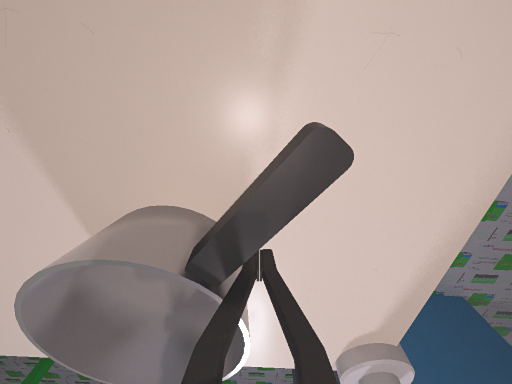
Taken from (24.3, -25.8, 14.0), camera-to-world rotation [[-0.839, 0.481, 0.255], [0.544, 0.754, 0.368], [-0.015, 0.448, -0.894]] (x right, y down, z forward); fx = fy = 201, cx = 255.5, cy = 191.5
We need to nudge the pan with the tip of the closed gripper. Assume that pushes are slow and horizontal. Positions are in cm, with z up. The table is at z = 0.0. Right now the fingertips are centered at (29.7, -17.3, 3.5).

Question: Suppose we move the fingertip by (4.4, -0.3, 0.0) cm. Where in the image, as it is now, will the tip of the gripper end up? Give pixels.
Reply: (207, 275)

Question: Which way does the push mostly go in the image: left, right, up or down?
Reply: left

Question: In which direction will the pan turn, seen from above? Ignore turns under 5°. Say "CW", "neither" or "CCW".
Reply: neither
